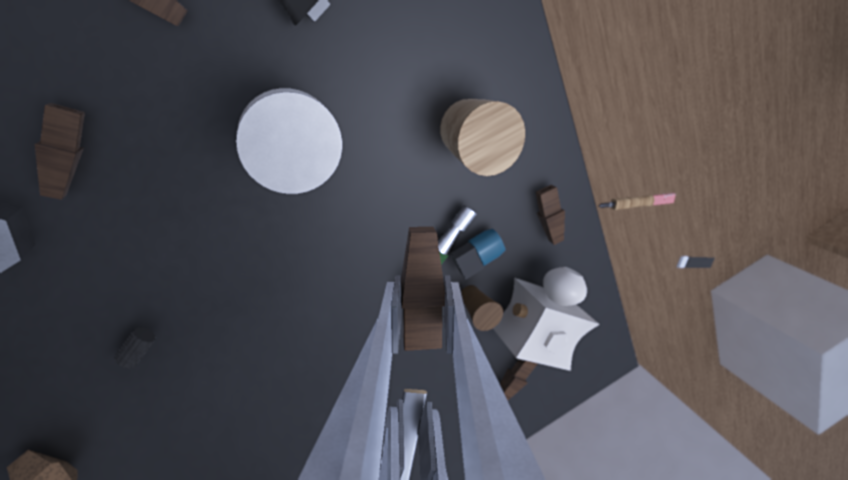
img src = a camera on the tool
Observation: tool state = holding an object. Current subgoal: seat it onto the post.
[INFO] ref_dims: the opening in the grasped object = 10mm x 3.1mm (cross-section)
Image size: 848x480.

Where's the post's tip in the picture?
x=415, y=391
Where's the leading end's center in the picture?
x=422, y=344
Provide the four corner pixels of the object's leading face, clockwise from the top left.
x=402, y=340, x=438, y=338, x=442, y=348, x=404, y=351
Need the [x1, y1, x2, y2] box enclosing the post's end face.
[403, 388, 426, 394]
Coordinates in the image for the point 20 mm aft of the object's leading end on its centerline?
x=422, y=298
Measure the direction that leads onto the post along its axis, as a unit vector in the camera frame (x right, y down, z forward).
[-0.18, 0.94, 0.29]
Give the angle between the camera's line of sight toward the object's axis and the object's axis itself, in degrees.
59
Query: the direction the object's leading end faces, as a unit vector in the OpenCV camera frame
[0.00, 0.95, 0.31]
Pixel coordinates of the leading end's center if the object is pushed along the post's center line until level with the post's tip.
x=414, y=382
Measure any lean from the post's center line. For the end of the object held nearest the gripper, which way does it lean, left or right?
left
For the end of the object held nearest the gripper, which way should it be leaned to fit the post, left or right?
right
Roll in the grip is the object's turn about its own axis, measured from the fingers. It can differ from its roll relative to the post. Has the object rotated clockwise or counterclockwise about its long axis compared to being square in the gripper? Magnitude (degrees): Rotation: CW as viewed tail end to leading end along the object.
7° counterclockwise
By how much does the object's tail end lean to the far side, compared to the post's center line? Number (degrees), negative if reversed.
-2
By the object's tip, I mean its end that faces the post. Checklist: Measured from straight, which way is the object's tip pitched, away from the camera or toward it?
The tip is pitched 2° away from the camera.
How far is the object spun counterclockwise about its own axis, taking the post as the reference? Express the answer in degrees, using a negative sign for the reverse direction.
1
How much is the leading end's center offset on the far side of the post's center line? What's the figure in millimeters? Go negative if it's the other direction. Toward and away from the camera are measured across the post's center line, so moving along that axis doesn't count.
6
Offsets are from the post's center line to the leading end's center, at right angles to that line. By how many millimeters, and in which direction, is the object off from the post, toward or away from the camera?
6 mm away from the camera
